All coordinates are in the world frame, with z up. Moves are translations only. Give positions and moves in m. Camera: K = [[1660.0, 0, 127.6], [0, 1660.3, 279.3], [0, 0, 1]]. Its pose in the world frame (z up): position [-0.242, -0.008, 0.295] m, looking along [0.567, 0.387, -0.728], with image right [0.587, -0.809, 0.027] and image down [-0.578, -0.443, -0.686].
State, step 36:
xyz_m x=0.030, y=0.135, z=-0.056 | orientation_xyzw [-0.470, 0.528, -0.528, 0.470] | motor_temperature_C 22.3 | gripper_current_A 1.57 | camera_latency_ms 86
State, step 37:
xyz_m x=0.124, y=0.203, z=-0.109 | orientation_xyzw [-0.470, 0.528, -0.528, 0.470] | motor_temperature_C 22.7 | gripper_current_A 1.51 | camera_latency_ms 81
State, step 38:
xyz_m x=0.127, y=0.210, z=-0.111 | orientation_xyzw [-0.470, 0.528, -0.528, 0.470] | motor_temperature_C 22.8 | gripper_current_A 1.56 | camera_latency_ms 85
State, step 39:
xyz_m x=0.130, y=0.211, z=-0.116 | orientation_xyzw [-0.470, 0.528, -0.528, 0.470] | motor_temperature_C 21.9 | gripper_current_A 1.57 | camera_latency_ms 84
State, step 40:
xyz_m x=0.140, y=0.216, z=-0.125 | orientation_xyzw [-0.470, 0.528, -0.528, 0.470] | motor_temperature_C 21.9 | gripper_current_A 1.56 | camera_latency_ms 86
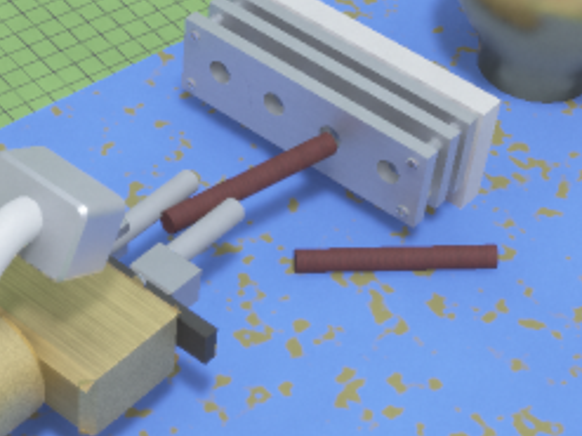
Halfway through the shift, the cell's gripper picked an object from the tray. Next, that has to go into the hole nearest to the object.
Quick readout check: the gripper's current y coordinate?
0.216
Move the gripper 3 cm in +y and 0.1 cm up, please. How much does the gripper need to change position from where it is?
x=0.000, y=0.030, z=0.001
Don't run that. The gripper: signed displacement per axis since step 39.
x=0.010, y=0.005, z=-0.009
